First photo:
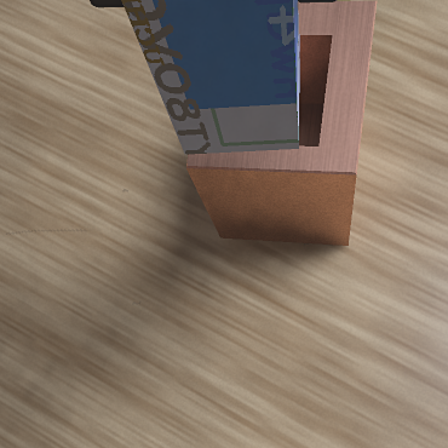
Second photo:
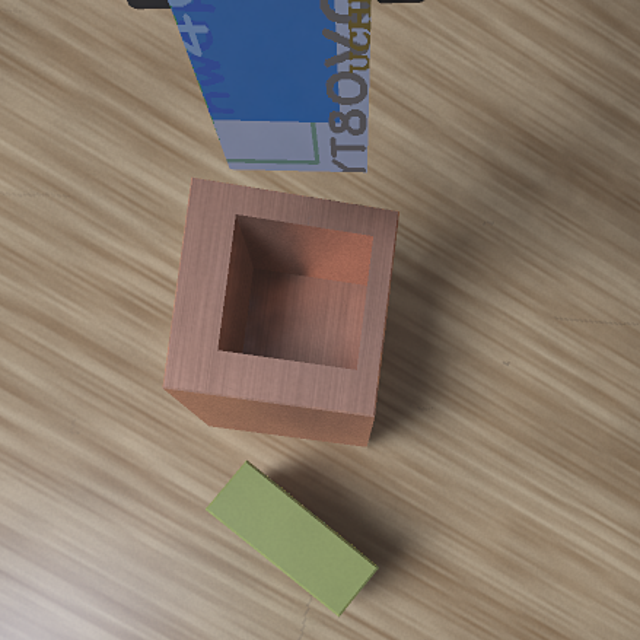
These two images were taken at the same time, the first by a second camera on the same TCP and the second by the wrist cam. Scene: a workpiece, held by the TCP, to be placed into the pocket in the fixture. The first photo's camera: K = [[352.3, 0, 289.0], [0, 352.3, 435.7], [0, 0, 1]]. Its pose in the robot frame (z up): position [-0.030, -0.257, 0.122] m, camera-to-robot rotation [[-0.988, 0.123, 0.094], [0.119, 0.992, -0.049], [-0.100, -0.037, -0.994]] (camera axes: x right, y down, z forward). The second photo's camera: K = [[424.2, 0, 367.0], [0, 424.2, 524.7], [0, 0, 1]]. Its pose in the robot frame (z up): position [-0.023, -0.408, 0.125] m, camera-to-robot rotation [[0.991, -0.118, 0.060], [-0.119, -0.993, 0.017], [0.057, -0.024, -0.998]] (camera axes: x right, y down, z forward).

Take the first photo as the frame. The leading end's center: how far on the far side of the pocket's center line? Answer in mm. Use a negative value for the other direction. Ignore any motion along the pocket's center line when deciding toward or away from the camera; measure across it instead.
-21.6
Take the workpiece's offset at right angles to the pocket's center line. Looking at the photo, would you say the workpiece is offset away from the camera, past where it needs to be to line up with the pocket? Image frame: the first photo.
No
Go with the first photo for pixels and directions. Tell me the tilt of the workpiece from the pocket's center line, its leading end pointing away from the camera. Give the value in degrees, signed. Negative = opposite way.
-2
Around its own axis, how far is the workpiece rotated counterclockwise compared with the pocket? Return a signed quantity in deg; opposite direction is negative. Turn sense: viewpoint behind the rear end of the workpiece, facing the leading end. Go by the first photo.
7
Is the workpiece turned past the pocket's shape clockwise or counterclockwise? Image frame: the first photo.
counterclockwise
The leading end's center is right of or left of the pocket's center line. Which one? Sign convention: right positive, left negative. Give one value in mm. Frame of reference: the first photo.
-6.5
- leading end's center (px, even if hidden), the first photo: (242, 100)
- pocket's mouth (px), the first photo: (269, 89)
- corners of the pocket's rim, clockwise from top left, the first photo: (221, 34), (332, 34), (318, 146), (207, 143)
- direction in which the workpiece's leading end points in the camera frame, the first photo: [0.06, 0.08, 1.00]
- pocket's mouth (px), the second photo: (296, 292)
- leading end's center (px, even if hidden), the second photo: (299, 104)
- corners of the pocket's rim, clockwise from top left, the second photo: (235, 214), (373, 236), (356, 370), (217, 350)
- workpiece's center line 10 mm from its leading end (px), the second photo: (290, 39)
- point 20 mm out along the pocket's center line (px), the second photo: (283, 225)
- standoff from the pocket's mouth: 19.2 mm
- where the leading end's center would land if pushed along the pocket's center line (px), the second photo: (308, 192)
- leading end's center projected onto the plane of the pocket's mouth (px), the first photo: (259, 171)
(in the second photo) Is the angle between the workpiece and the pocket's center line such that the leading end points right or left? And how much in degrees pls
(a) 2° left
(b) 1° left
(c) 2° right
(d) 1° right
c
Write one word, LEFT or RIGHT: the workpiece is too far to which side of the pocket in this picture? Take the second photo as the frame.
RIGHT
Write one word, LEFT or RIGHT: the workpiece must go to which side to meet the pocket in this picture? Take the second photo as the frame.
LEFT
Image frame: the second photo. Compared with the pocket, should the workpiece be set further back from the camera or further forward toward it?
Further forward
